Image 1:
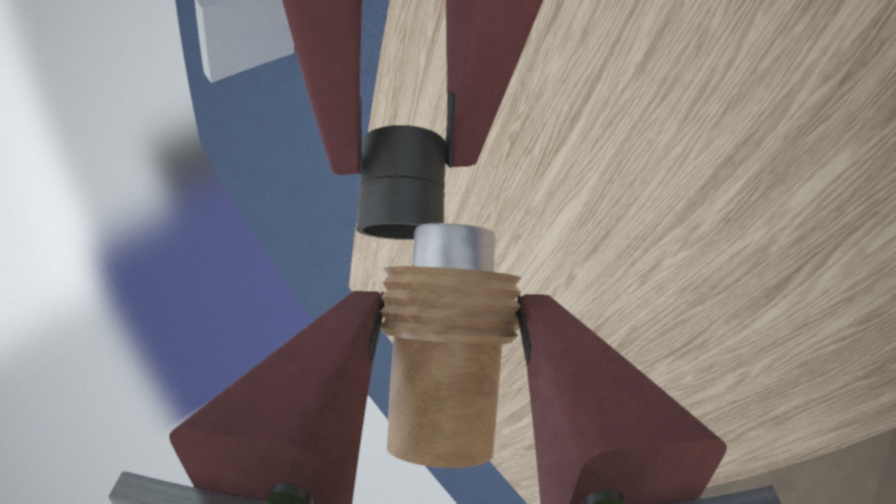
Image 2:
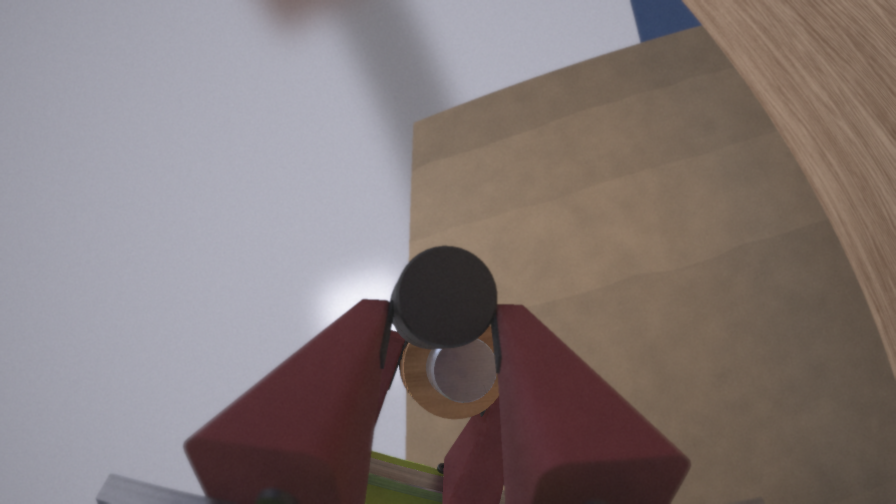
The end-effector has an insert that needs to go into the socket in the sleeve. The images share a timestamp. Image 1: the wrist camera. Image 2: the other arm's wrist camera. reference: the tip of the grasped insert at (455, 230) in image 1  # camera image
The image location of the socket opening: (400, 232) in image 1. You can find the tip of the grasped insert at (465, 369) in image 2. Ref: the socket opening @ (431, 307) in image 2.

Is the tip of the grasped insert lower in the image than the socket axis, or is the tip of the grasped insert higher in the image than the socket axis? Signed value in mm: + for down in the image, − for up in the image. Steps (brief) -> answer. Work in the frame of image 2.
Leading end at (465, 369), socket at (431, 307)
Gap along the axis ≈ 2.0 mm
Pushed straight in, it lands at (467, 370)
Its miss has a component of 63.0 px down in the image
Scale that way ≈ 3.92 px/mm
Offset = 63.0 / 3.92 = 16.1 mm
=> 16.1

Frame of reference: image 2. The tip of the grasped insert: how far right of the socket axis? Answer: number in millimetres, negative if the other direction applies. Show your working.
Leading end at (465, 369), socket at (431, 307)
Gap along the axis ≈ 2.0 mm
Pushed straight in, it lands at (467, 370)
Its miss has a component of 36.1 px right
Scale that way ≈ 3.88 px/mm
Offset = 36.1 / 3.88 = 9.3 mm
=> 9.3

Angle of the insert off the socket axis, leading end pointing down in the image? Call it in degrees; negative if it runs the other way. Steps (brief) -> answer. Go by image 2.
Leading end at (465, 369)
30 mm back along its center line: (442, 361)
If it were straight, that would be at (445, 366)
The difference has a component of 5.0 px up in the image
At about 3.11 px/mm, that's 5.0 / 3.11 = 1.6 mm
Its tail end leans asin(1.6 / 30) = 3° that way, so its leading end points down in the image
=> 3

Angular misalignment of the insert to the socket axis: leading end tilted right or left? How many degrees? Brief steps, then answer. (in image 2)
Leading end at (465, 369)
30 mm back along its center line: (442, 361)
If it were straight, that would be at (445, 366)
The difference has a component of 3.4 px left
At about 3.09 px/mm, that's 3.4 / 3.09 = 1.1 mm
Its tail end leans asin(1.1 / 30) = 2° that way, so its leading end points right
=> 2° right
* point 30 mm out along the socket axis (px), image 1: (396, 355)
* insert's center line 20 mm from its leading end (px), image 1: (449, 322)
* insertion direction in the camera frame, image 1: [0.02, -0.99, 0.16]
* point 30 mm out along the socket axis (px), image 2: (417, 316)
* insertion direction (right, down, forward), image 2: [0.18, -0.21, -0.96]
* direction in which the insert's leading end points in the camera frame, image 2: [0.21, -0.15, -0.97]
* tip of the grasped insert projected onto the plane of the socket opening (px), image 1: (455, 221)

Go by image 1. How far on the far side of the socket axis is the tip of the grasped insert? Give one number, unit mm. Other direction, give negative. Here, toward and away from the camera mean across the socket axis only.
-13.5

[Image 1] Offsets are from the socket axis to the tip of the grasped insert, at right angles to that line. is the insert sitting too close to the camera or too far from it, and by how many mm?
too close to the camera, 13.5 mm
